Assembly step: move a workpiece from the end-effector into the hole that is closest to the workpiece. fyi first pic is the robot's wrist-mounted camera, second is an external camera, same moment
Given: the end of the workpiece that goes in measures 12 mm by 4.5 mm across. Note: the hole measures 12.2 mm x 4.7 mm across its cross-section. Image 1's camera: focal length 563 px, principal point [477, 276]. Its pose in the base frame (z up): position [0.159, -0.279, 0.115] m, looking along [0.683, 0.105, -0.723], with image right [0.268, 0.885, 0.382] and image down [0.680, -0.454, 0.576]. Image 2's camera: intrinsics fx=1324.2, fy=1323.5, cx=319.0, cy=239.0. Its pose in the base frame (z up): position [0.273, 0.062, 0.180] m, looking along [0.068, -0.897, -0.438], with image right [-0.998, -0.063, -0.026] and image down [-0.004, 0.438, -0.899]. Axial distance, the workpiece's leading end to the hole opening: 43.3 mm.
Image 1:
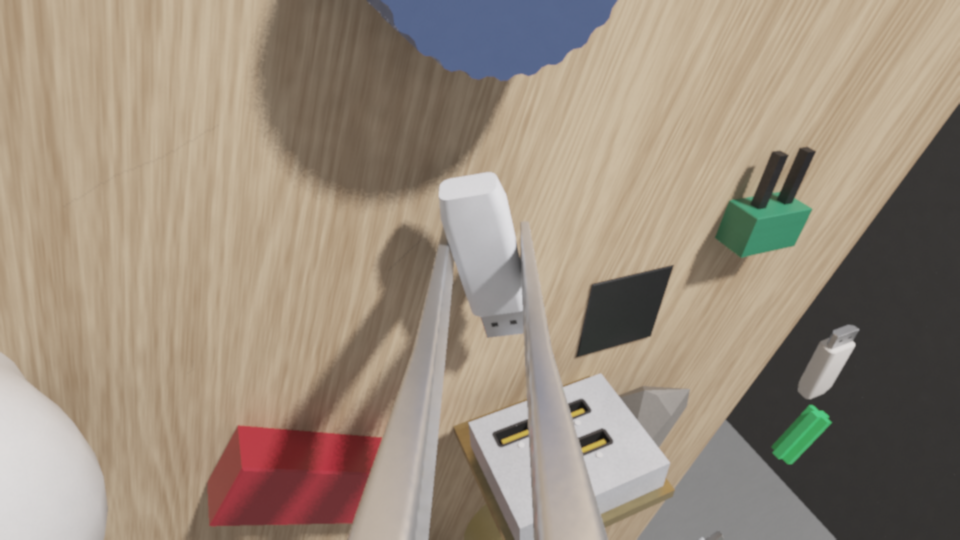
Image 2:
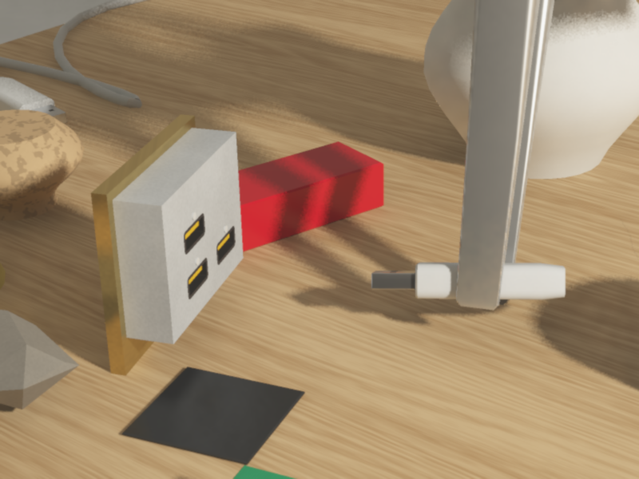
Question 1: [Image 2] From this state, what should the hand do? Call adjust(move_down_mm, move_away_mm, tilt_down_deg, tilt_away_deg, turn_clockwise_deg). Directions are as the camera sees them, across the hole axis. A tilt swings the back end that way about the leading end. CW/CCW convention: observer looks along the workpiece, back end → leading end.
adjust(-4.6, -2.1, 6, -9, -24)
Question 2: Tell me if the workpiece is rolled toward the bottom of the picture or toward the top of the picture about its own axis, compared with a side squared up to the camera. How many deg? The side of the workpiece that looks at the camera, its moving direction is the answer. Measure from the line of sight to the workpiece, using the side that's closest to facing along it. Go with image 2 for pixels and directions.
down, 4°
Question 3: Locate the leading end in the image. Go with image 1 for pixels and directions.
[507, 329]
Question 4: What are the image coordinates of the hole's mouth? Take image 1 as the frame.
[514, 433]
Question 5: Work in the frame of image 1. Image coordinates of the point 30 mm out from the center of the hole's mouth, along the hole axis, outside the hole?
[514, 373]
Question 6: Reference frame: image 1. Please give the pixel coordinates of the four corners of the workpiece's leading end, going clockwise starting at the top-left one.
[487, 326], [527, 321], [528, 333], [486, 338]
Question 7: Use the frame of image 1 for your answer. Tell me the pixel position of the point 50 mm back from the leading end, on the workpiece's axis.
[469, 192]
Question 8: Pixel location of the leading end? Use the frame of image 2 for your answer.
[373, 279]
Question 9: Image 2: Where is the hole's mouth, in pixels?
[225, 245]
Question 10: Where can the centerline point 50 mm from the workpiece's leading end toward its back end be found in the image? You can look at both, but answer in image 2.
[557, 281]
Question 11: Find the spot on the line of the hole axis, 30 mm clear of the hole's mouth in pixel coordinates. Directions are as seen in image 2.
[327, 257]
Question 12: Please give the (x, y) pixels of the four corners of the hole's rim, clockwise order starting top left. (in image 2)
[233, 228], [234, 243], [218, 262], [217, 246]
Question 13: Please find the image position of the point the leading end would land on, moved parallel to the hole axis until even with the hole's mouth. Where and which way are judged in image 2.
[226, 261]
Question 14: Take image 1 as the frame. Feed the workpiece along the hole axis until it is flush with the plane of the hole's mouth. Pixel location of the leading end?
[508, 421]
